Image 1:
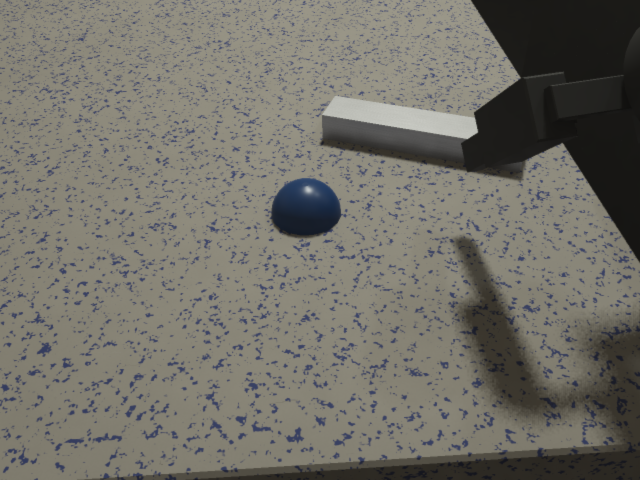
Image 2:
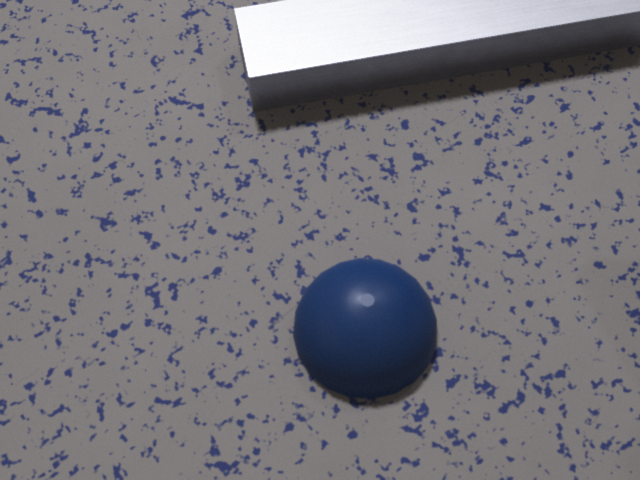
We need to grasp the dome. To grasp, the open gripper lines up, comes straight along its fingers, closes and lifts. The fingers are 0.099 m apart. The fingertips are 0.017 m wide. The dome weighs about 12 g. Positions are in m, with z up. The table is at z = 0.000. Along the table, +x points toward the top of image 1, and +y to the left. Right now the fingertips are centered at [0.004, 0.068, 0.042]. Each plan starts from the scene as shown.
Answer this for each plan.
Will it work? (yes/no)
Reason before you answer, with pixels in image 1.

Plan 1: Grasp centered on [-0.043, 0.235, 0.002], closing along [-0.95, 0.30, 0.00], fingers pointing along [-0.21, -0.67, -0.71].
Open fingertips: [230, 314] and [294, 201]
Their height above the table: 0.002 m
Way in: a finger hits the dome at [288, 183].
Answer: no

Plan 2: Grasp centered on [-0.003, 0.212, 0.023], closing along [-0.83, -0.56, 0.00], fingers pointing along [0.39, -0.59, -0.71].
Open fingertips: [264, 143] and [357, 223]
Their height above the table: 0.023 m
Way in: clear.
The fingers overlap it by 0.004 m from their tips.
They meet a corner or a slope.
That's too steep for friction to hold.
Answer: no
